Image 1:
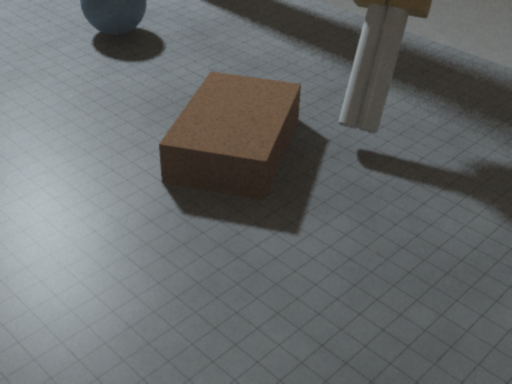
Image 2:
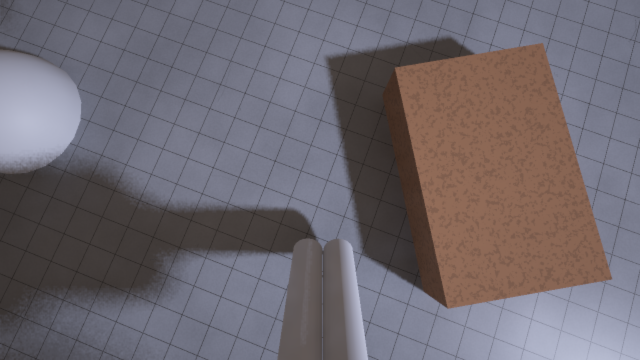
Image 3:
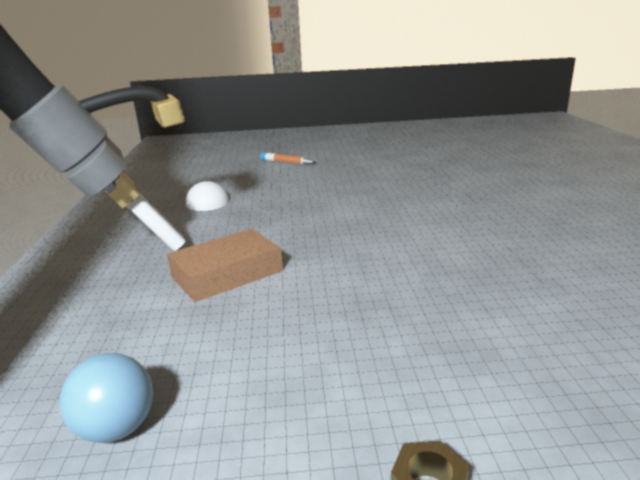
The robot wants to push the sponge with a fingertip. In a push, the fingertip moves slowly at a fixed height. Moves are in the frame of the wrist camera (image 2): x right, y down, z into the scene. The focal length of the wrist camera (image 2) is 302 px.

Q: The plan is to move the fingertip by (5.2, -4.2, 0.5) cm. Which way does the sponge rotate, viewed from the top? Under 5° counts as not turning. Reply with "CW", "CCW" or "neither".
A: CW
